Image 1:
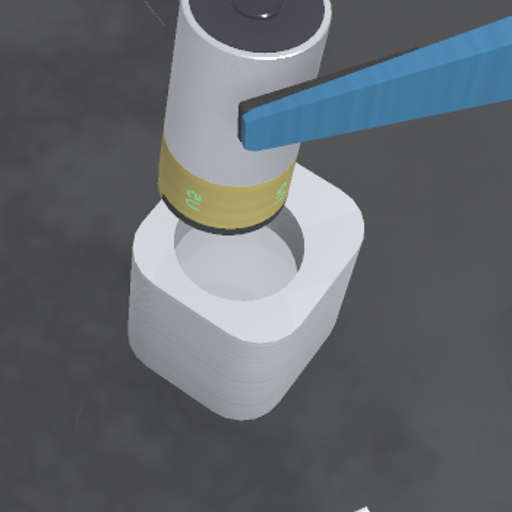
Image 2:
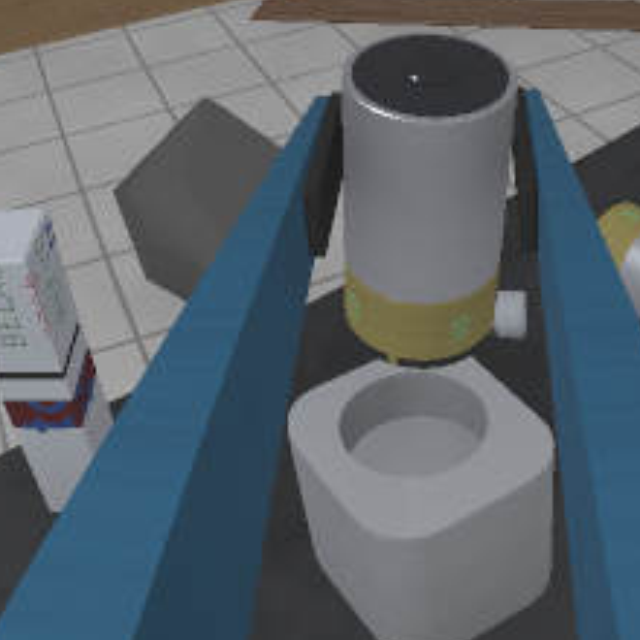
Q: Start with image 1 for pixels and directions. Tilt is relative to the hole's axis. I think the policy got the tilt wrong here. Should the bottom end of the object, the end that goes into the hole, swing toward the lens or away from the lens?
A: away
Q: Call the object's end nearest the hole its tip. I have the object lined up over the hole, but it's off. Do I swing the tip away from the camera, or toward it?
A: Away from the camera.
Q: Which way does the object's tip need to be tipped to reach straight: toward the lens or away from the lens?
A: Away from the lens, by 7°.
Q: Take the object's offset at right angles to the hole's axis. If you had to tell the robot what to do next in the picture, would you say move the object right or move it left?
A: I'd say move it right.
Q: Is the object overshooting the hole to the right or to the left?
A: left
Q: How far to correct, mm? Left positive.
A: -5.4 mm
